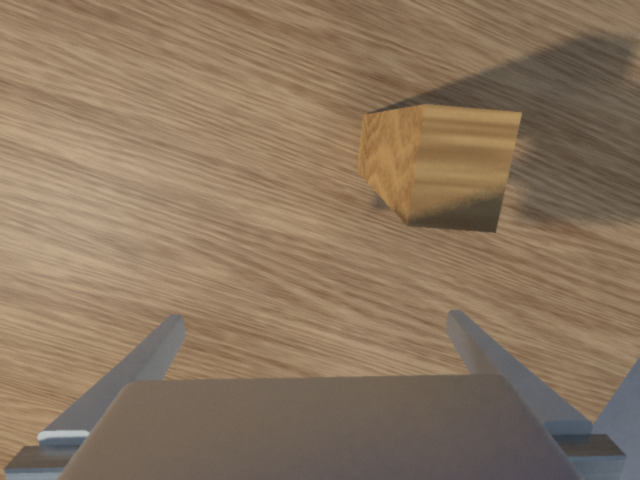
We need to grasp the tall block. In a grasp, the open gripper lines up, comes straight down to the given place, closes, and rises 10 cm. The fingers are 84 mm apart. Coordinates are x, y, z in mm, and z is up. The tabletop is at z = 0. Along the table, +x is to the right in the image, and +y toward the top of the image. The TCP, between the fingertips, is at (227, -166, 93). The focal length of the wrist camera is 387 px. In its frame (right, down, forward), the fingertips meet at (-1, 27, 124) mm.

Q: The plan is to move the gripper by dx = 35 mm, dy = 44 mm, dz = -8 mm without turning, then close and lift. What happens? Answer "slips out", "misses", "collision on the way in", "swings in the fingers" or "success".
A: success
